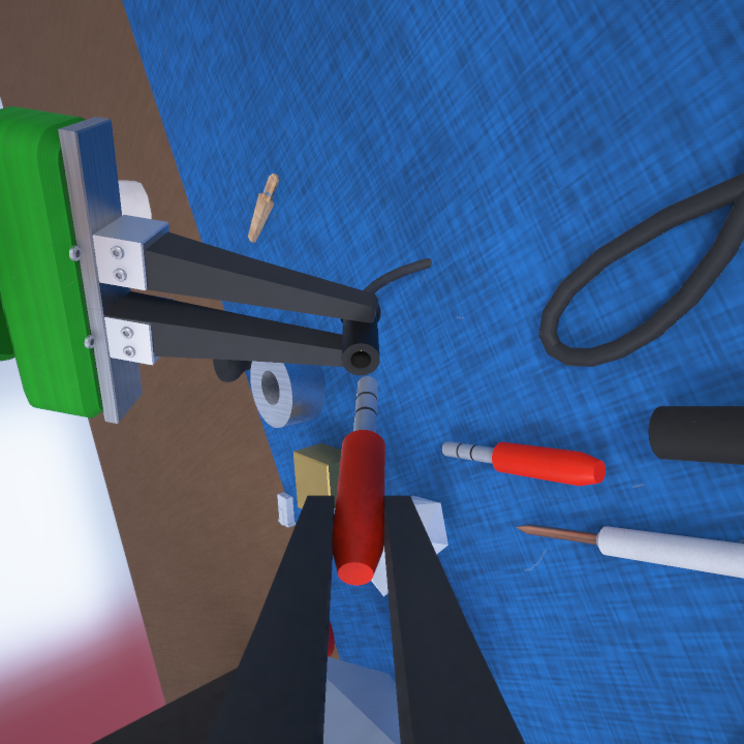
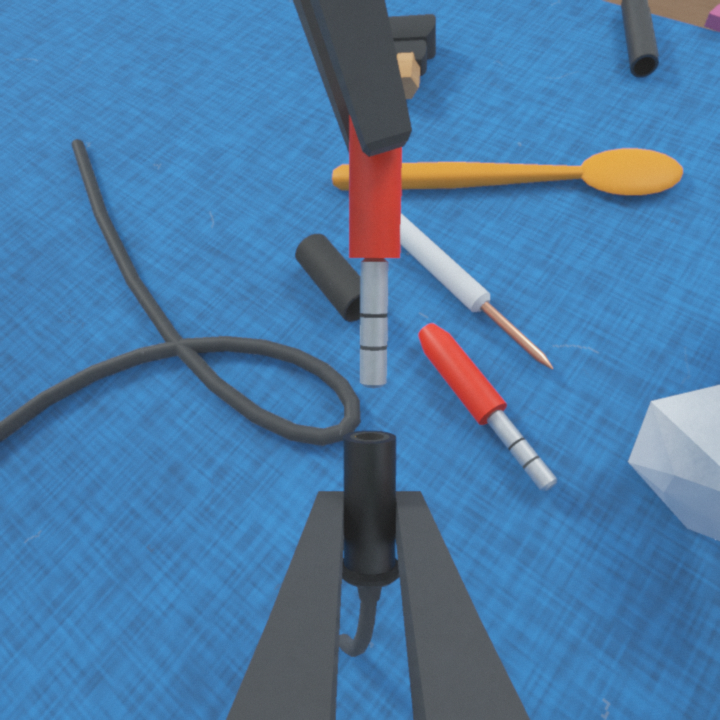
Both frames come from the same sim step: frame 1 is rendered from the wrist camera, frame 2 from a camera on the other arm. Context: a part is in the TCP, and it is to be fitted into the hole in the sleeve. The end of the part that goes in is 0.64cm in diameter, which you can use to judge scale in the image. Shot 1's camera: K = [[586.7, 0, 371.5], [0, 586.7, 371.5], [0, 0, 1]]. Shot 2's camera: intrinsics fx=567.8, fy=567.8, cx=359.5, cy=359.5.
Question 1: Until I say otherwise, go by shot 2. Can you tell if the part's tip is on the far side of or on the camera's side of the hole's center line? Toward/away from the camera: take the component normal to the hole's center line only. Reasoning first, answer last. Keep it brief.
Shot 2: tip at (373, 386), hole at (369, 436)
Shot 1: tip at (367, 382), hole at (360, 359)
Let g be the gap along the axis, d the offset away from shot 2's camera, and s the offset to the right in shot 2
s ≈ 0.8 mm
In shot 2 it looks 11.9 mm out along the axis: 0.97 g + 0.25 d = 11.9
In shot 1 it looks 2.1 mm across the axis (right is positive): 0.99 d - 0.15 s = 2.1
Solving: g = 11.7 mm, d = 2.2 mm
Final answer: Far side

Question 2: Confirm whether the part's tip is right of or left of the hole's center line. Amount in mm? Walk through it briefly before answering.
Tip at (373, 386), hole at (369, 436)
Gap along the axis ≈ 11.7 mm
Pushed straight in, it lands at (373, 434)
Its miss has a component of 3.2 px right
Scale that way ≈ 4.2 px/mm
Offset = 3.2 / 4.2 = 0.8 mm
Final answer: 0.8 mm right

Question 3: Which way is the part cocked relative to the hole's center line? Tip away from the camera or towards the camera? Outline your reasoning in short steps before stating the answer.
If it were straight, the part would be seen about 81° from end-on
It's seen about 78° from end-on
Its tail end leans 81 - 78 = 3° towards the camera, so its tip points away from the camera
Final answer: Away

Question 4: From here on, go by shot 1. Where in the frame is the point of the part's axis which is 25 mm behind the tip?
(364, 434)

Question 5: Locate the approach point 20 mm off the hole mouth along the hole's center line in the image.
(361, 395)

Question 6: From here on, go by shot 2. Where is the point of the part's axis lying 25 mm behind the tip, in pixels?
(374, 280)

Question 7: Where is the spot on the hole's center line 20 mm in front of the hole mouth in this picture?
(370, 352)

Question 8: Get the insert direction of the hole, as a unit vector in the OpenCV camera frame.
[0.00, 0.99, 0.11]

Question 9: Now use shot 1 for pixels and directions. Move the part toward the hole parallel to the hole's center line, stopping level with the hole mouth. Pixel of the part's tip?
(367, 362)
